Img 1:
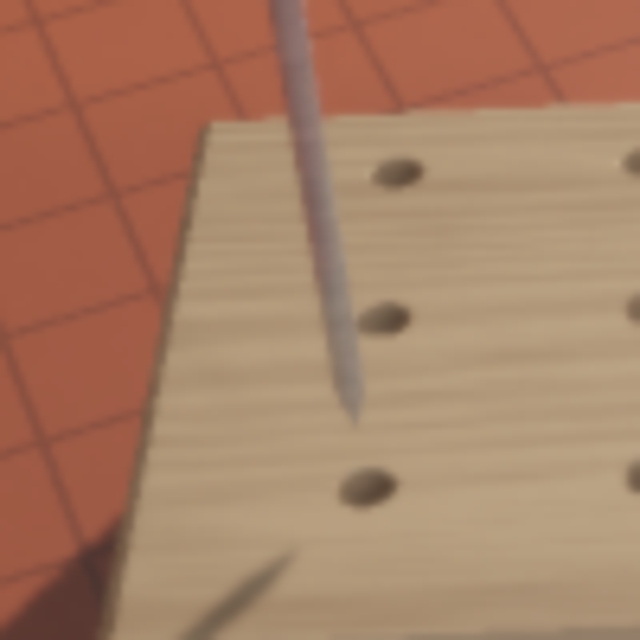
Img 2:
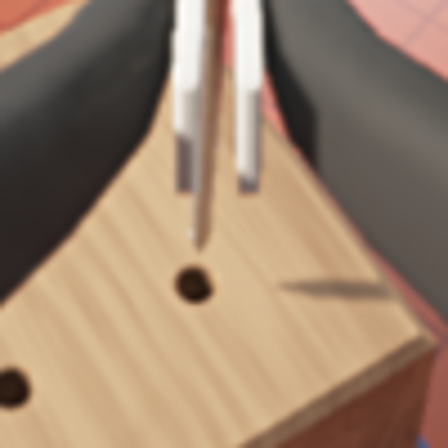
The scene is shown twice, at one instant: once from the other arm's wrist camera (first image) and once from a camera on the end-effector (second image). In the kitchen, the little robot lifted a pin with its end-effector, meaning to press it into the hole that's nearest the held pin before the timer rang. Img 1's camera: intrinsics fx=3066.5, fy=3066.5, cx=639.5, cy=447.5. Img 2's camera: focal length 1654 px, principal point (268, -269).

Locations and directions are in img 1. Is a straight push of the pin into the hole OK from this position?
Yes. It's lined up and straight, so guide it straight in.
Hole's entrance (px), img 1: (365, 487)
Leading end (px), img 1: (356, 425)
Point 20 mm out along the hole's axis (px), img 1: (332, 240)
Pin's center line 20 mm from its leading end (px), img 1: (314, 175)
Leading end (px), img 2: (199, 252)
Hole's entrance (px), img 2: (196, 284)
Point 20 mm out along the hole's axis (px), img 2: (195, 166)
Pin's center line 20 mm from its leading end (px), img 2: (207, 129)
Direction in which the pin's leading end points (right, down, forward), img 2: [-0.06, 0.73, 0.68]
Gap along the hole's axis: 5.5 mm
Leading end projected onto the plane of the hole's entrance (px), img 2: (199, 282)
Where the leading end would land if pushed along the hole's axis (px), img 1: (364, 490)
